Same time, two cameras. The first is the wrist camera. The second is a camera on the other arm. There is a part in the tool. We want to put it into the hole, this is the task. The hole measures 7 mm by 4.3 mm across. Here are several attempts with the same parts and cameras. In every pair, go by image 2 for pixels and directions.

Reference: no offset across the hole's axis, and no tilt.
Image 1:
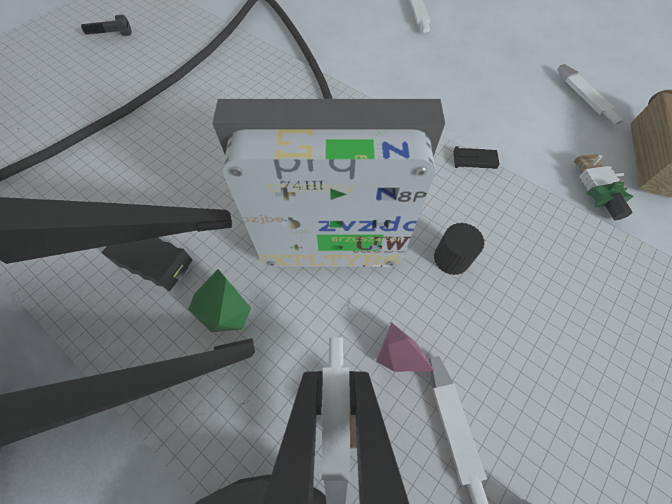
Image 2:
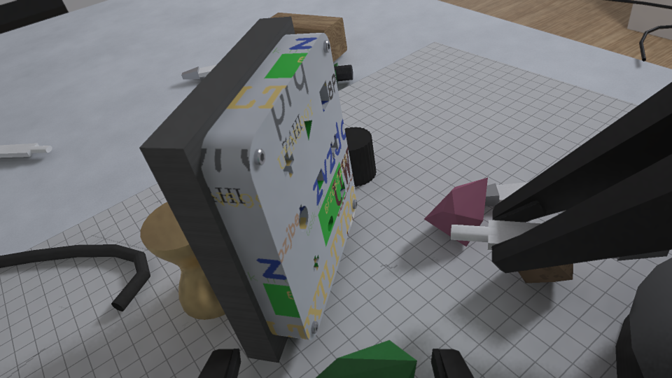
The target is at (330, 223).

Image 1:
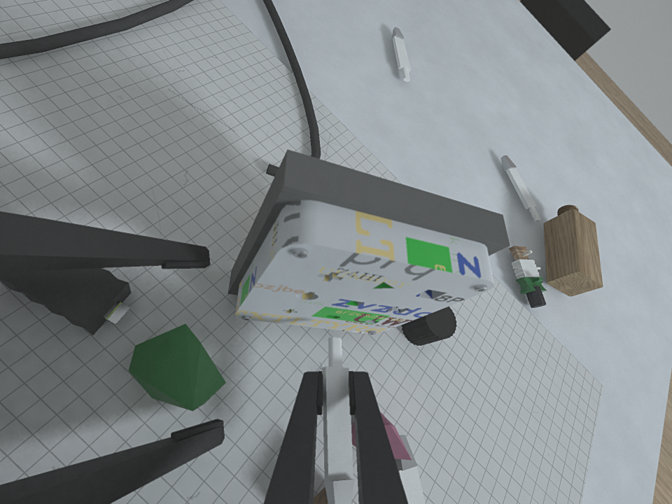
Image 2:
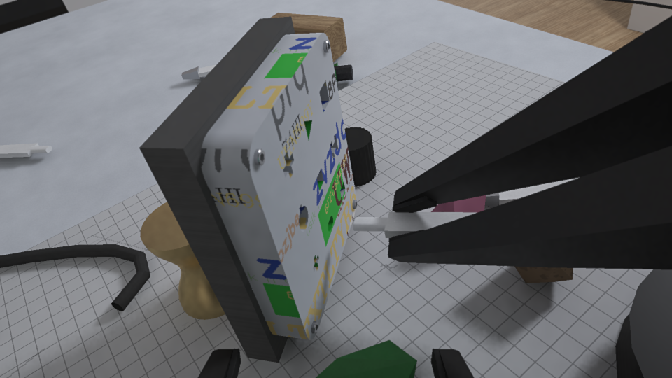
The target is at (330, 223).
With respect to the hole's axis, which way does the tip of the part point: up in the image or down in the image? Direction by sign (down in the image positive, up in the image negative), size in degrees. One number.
+3

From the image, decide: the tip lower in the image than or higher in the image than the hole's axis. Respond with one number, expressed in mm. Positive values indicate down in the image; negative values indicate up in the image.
-0.4

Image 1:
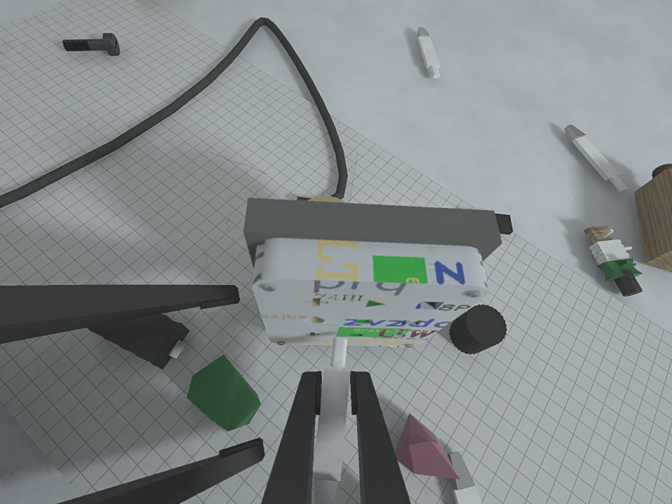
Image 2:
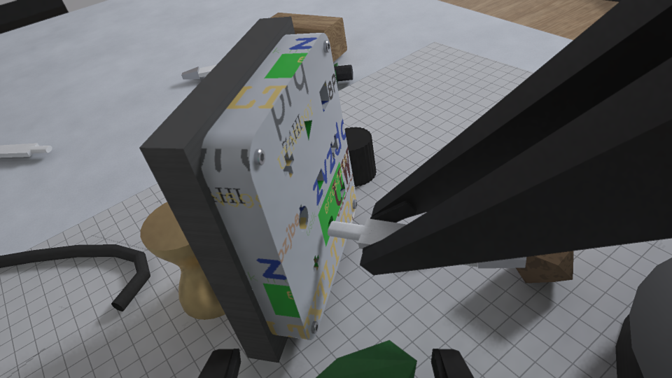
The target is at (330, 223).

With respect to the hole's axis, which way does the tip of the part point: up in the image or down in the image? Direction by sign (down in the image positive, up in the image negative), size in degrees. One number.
-4

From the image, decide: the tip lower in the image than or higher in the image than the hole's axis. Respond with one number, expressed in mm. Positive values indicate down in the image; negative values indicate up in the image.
+1.7

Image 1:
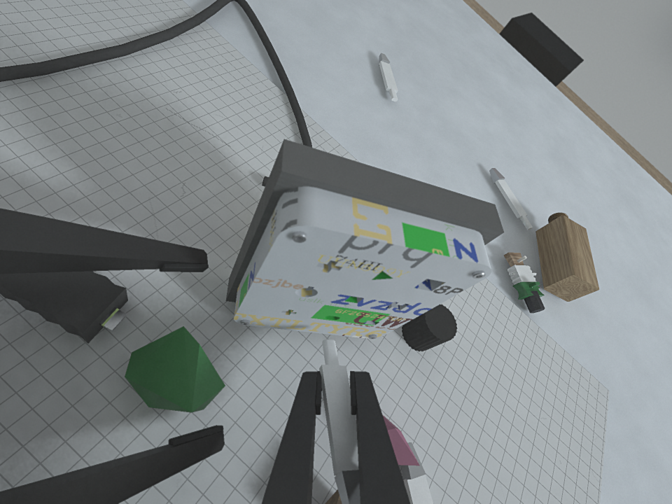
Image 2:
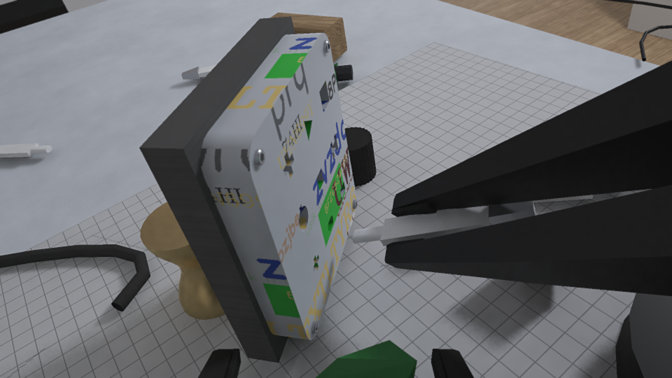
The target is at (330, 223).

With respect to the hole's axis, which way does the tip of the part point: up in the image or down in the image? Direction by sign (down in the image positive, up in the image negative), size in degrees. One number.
+12

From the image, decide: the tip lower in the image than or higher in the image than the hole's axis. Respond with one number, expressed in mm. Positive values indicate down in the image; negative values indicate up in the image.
+4.4

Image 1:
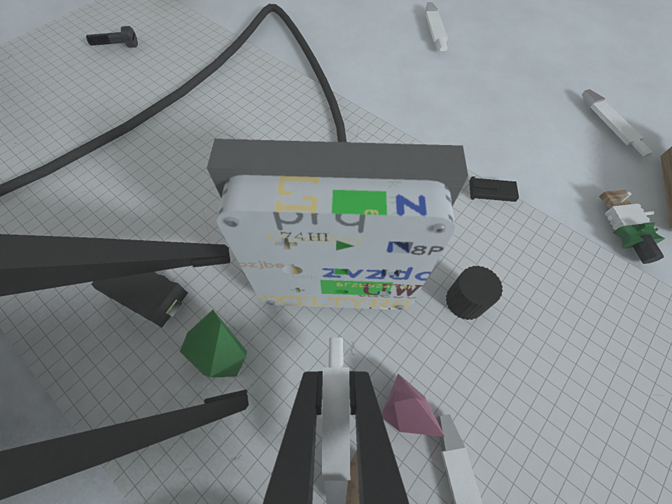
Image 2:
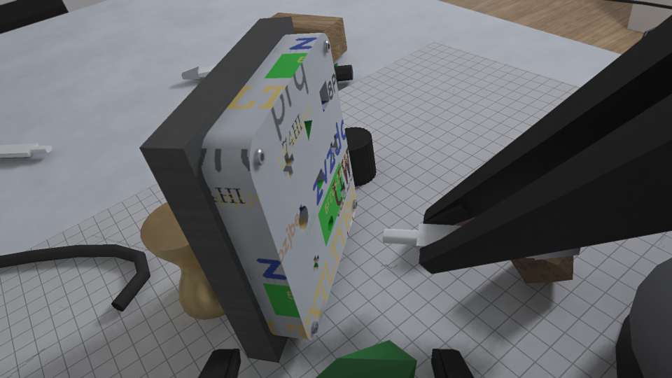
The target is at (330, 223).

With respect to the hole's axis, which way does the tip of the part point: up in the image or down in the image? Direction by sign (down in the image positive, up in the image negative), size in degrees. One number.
+1

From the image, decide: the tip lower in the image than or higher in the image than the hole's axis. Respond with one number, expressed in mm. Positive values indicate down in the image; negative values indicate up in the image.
+3.1

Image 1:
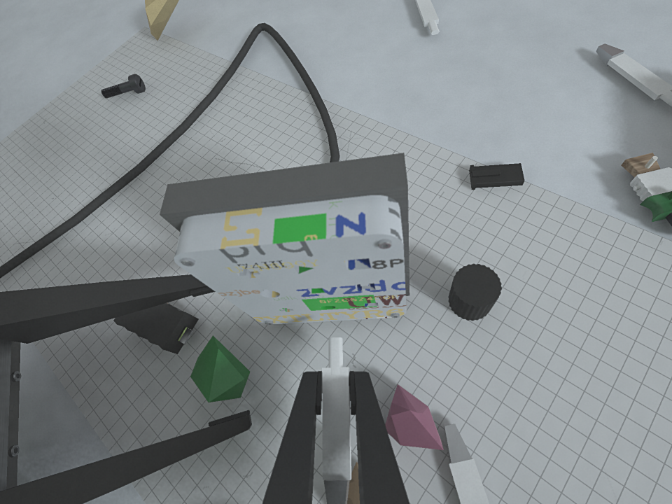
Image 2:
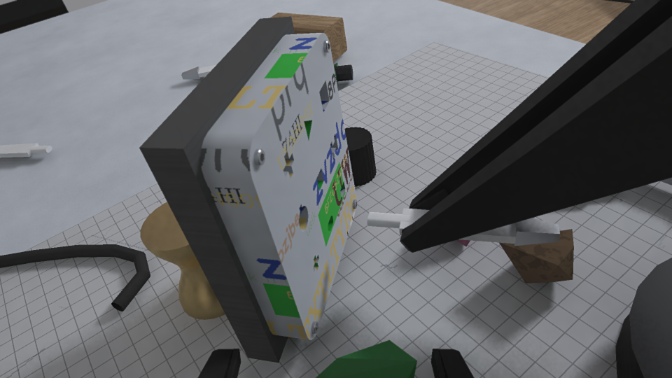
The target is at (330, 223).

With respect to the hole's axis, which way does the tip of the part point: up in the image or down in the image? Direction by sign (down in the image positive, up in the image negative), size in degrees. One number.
-1

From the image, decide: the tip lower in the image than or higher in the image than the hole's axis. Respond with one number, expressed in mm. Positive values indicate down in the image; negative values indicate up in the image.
-2.8
